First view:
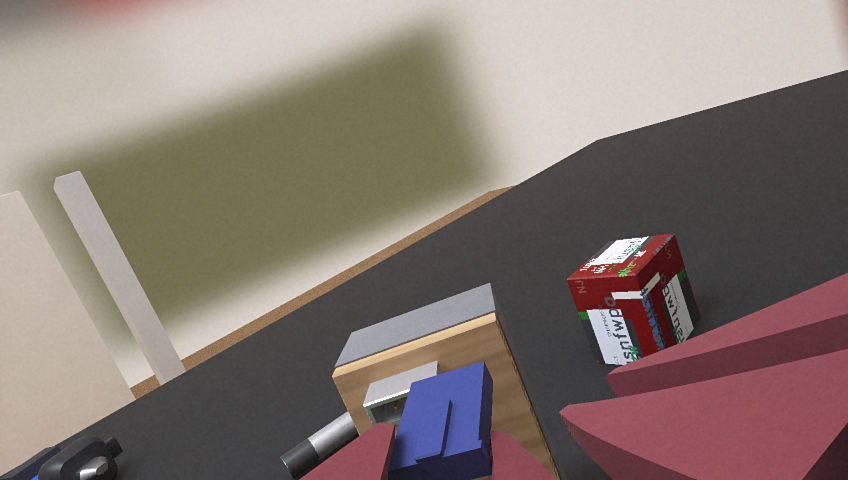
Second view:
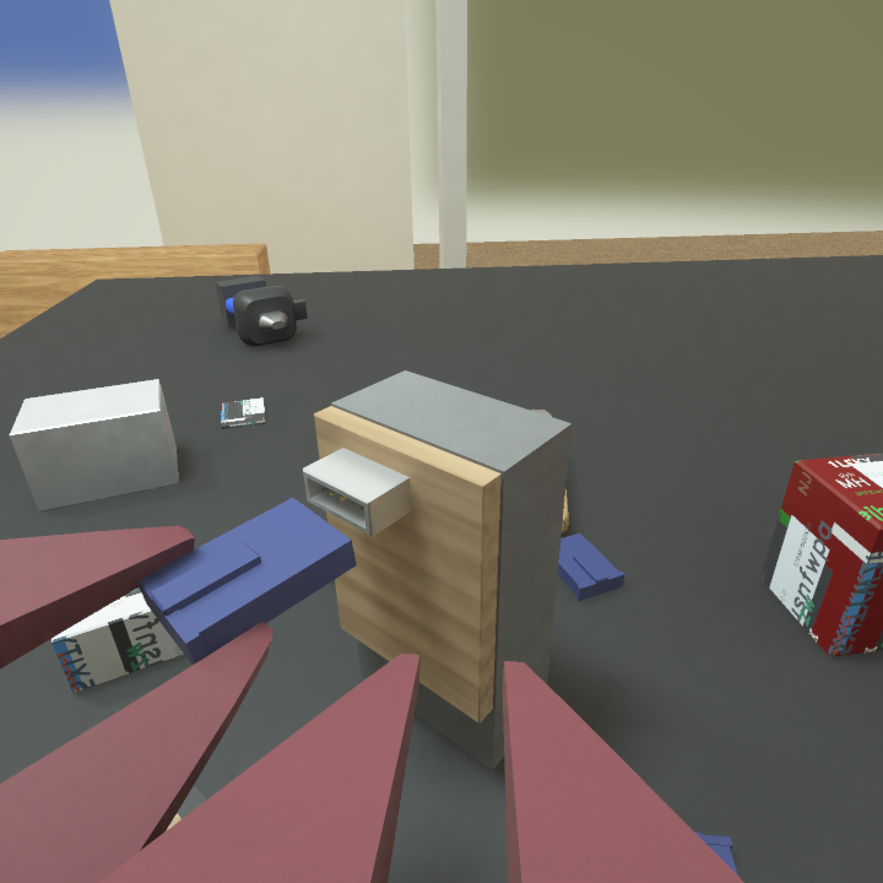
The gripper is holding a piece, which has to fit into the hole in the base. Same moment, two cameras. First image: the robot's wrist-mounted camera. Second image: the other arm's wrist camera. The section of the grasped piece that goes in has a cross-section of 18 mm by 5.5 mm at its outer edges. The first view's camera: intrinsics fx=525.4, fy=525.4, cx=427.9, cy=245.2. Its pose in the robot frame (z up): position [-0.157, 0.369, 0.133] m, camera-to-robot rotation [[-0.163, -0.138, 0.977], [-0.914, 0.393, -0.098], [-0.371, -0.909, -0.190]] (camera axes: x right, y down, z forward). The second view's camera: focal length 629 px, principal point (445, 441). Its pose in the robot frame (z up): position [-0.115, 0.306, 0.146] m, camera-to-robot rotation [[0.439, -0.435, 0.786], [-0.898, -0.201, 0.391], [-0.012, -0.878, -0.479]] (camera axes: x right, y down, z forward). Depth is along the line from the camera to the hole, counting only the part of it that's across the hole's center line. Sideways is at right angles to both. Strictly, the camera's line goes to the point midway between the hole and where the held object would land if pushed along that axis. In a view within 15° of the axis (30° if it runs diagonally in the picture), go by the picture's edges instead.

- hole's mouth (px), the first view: (405, 407)
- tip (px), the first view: (452, 381)
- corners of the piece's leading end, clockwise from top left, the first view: (411, 381), (484, 360), (493, 380), (421, 400)
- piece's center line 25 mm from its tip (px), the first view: (438, 459)
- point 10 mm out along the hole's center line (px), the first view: (401, 428)
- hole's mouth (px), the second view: (335, 502)
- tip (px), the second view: (324, 529)
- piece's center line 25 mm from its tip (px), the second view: (187, 609)
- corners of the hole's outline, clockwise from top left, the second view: (306, 477), (363, 506), (365, 528), (309, 498)
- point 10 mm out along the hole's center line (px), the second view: (298, 523)
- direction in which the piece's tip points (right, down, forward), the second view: [0.72, -0.40, 0.56]
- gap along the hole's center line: 17.2 mm
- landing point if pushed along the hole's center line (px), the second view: (393, 487)
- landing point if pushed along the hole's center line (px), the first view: (452, 349)
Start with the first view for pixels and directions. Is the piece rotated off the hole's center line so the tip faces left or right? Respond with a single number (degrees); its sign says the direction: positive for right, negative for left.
4
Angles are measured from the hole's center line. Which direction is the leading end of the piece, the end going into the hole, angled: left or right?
right
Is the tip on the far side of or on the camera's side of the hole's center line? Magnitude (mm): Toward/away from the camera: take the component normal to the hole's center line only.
camera's side, 18.3 mm
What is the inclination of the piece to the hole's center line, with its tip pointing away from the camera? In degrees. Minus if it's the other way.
-7
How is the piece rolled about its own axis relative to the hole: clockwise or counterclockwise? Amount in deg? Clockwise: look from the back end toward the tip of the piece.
counterclockwise, 1°
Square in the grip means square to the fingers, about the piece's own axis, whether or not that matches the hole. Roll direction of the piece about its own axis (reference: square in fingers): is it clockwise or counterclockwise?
counterclockwise
